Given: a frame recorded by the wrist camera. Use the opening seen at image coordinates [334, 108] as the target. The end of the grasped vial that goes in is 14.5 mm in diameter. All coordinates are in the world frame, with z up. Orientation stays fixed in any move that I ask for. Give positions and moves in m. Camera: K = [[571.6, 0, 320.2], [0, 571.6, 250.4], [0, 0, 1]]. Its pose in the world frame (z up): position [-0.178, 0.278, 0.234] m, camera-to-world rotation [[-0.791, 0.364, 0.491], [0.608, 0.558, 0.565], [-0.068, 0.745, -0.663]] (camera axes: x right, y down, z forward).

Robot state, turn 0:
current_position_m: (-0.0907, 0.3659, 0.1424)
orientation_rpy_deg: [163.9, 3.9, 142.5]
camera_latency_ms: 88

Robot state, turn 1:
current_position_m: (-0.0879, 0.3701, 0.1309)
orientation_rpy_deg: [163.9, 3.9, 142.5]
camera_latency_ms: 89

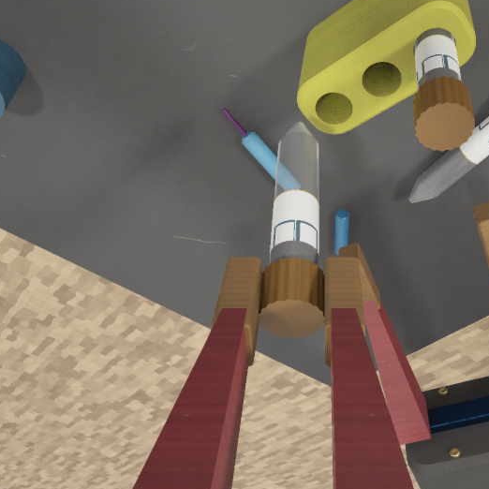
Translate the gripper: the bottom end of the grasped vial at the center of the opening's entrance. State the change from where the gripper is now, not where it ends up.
(-0.0057, 0.0121, -0.0207)
